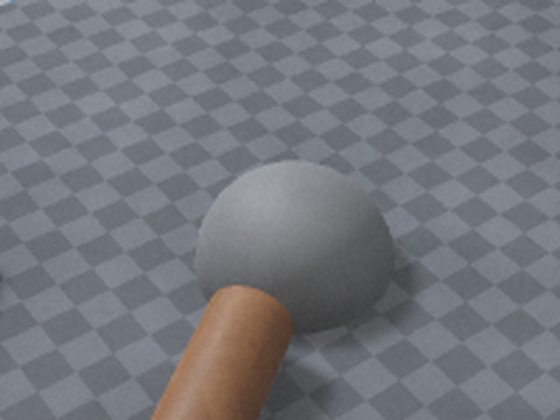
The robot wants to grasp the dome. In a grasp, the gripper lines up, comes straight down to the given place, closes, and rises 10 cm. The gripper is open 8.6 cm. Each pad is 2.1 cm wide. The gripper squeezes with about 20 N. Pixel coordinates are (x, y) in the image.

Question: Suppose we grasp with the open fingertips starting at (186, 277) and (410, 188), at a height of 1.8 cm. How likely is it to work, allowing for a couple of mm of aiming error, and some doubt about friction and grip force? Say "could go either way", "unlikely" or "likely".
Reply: could go either way
